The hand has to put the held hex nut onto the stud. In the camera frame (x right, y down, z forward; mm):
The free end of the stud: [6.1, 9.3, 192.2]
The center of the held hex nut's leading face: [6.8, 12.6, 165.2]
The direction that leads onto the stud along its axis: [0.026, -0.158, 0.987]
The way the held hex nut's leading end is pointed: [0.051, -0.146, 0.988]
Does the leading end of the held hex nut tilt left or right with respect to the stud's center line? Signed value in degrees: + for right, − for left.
1
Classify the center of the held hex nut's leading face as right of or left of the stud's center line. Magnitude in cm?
right, 0.14 cm
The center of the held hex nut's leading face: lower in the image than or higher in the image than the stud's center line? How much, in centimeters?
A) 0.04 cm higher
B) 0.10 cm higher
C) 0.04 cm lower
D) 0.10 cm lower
B
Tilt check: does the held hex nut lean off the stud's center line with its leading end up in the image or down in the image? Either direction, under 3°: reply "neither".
neither
